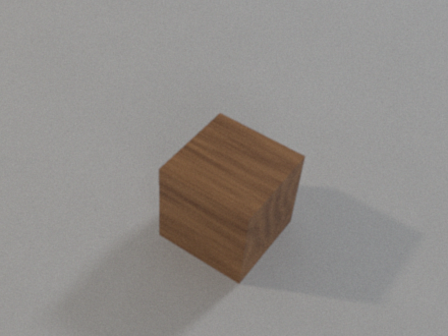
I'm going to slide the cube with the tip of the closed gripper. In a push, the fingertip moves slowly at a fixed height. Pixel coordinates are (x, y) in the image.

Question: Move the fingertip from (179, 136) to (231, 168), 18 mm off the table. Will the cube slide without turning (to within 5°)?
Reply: No.
